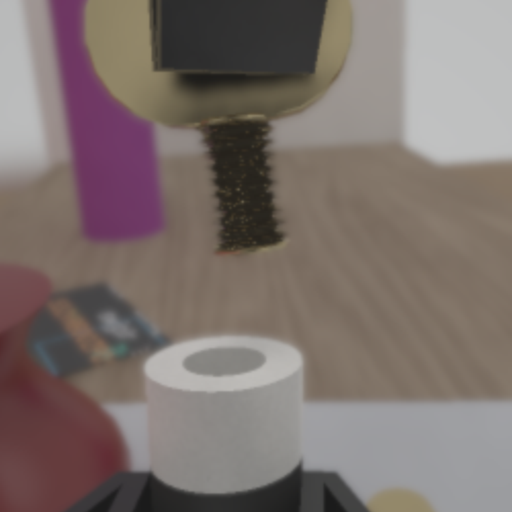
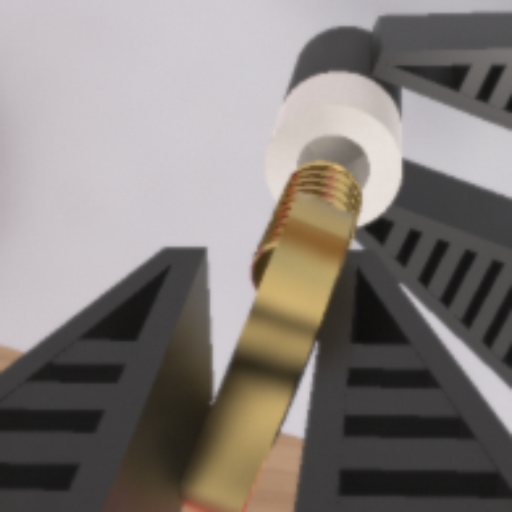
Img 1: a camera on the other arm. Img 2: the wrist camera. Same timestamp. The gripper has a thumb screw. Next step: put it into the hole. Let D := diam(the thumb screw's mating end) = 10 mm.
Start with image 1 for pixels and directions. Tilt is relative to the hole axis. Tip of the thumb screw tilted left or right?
Right

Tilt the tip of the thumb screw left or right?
Left

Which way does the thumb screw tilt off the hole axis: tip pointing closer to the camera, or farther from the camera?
closer

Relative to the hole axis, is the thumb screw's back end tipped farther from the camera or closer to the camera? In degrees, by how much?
farther, 6°

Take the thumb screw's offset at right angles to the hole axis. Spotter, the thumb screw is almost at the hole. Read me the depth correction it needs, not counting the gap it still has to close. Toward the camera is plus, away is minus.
+1 mm

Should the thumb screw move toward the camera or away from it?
toward

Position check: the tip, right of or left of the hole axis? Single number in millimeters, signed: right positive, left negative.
4

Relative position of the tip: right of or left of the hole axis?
right
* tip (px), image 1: (252, 250)
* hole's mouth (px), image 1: (224, 360)
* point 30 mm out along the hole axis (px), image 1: (217, 115)
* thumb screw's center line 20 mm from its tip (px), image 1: (230, 85)
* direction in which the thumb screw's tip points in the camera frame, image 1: [0.12, 0.99, 0.10]
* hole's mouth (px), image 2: (333, 168)
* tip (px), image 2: (324, 193)
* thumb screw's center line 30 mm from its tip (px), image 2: (256, 382)
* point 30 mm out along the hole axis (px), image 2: (311, 304)
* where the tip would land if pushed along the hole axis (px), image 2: (333, 143)
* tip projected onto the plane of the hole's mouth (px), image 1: (254, 356)
